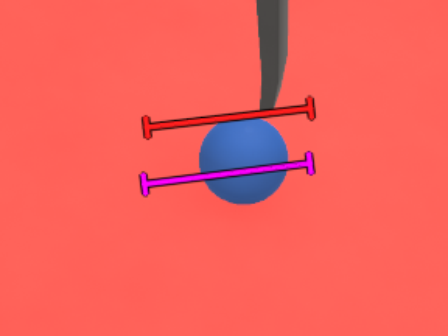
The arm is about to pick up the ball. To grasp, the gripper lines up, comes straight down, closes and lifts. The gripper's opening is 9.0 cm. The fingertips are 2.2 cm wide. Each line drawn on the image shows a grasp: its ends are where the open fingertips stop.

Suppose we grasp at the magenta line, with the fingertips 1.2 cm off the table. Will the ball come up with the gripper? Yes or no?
Yes
